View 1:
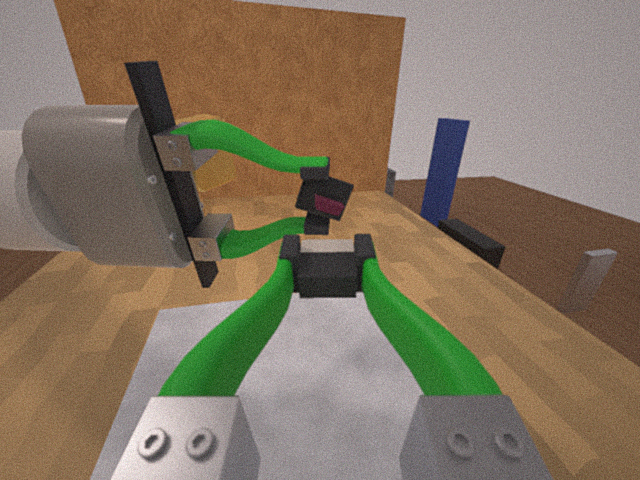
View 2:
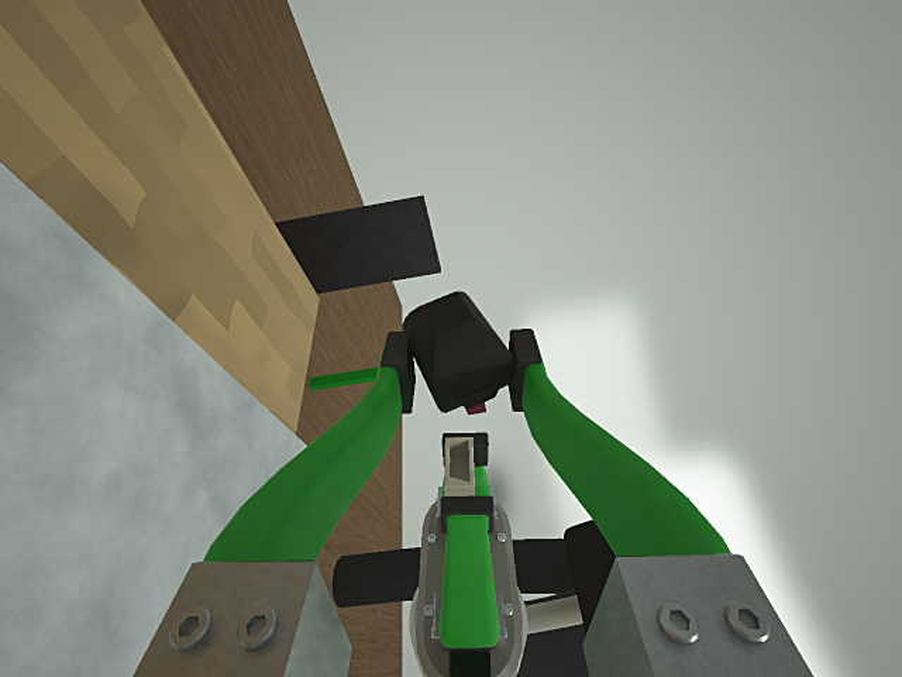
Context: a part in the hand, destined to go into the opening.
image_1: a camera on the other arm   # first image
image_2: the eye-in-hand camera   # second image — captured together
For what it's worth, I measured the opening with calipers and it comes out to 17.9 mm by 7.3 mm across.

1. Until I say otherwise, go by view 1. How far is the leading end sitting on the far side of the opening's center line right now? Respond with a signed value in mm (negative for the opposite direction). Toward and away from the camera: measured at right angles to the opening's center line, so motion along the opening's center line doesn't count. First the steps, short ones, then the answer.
View 1: leading end at (329, 208), opening at (327, 249)
View 2: leading end at (468, 398), opening at (459, 460)
Let g be the gap along the axis, d the offset away from view 1's camera, and s the offset to the right in view 1
s ≈ 1.3 mm
In view 1 it looks 20.9 mm out along the axis: 0.59 g - 0.81 d + 0.01 s = 20.9
In view 2 it looks 3.7 mm across the axis (right is positive): -1.0 d + 0.03 s = 3.7
Solving: g = 30.4 mm, d = -3.7 mm
So: -3.7

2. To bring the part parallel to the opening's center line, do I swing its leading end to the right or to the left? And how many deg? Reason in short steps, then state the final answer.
Leading end at (329, 208)
30 mm back along its center line: (322, 192)
If it were straight, that would be at (328, 184)
The difference has a component of 6.4 px to the left
At about 1.66 px/mm, that's 6.4 / 1.66 = 3.9 mm
Its rear end leans asin(3.9 / 30) = 7° that way, so its leading end points to the right
So: Left, 7°

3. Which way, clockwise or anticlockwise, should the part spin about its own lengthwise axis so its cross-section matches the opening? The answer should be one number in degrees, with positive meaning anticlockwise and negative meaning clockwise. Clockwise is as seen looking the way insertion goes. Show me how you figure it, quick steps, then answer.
Across its leading end, its midline runs from (316, 204) to (342, 212)
Matched to the opening, that would run from (315, 209) to (343, 207)
So it's rolled about 21° anticlockwise
So: -21

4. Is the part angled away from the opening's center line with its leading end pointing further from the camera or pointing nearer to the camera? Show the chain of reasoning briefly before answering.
Leading end at (329, 208)
30 mm back along its center line: (322, 192)
If it were straight, that would be at (328, 184)
The difference has a component of 6.9 px further from the camera
At about 1.54 px/mm, that's 6.9 / 1.54 = 4.5 mm
Its rear end leans asin(4.5 / 30) = 9° that way, so its leading end points nearer to the camera
So: Nearer

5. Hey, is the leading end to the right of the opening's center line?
Yes

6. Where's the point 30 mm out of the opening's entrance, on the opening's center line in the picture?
(326, 215)

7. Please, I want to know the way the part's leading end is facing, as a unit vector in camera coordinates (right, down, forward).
[0.12, 0.43, -0.90]

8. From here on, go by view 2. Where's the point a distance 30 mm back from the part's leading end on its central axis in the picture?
(451, 332)

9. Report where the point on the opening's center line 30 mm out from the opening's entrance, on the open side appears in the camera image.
(457, 403)

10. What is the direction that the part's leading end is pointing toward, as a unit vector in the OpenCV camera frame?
[0.17, 0.69, 0.70]

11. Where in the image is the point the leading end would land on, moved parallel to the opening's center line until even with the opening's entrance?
(469, 457)

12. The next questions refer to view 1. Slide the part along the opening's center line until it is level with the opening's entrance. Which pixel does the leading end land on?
(330, 242)

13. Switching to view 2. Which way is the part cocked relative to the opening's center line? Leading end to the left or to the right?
Right

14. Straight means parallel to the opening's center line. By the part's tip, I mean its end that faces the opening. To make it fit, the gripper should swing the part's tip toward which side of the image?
Left

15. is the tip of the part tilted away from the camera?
yes

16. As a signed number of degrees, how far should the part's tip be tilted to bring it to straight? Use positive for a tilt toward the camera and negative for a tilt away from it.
+7°
